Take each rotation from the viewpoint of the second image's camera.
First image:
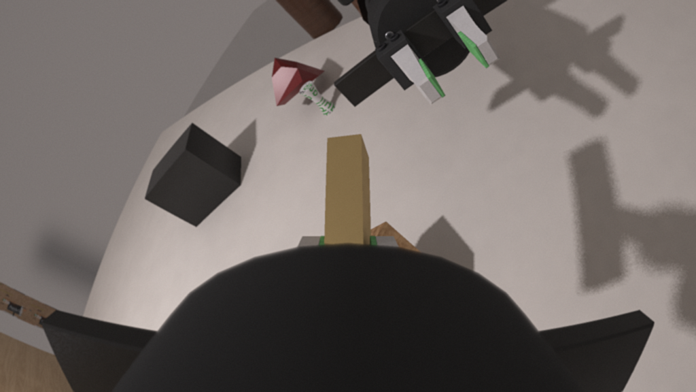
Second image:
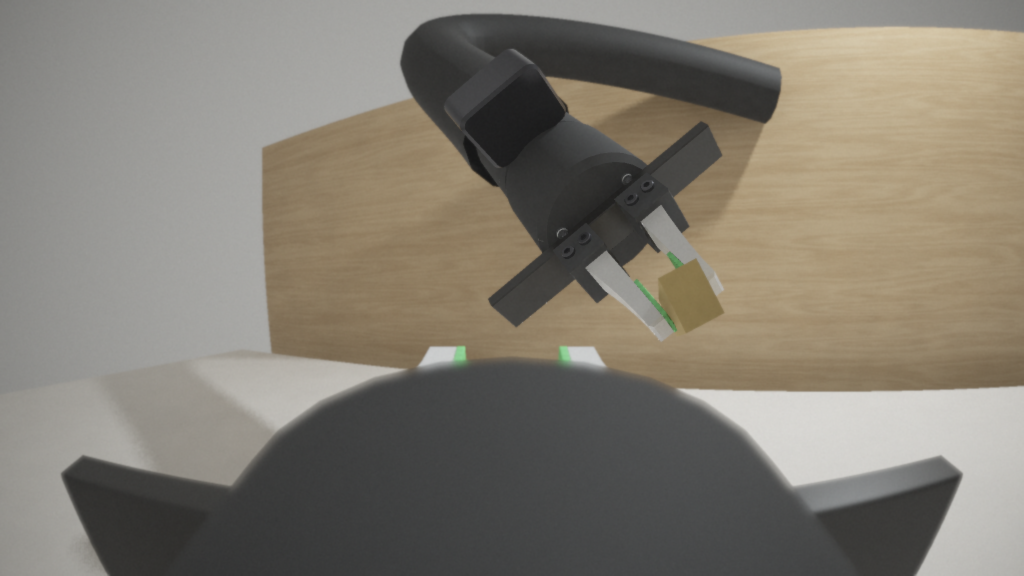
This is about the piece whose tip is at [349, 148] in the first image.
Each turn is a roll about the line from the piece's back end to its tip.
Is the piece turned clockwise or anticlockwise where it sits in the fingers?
clockwise
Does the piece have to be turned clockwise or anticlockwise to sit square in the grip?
anticlockwise
